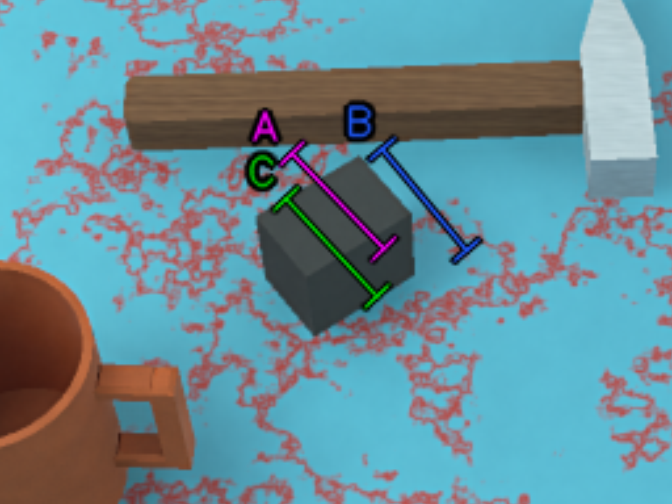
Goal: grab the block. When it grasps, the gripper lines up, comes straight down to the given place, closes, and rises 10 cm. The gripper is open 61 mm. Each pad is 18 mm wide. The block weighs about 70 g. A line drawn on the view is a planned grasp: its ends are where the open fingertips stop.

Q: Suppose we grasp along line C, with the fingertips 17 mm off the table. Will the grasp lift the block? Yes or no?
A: Yes
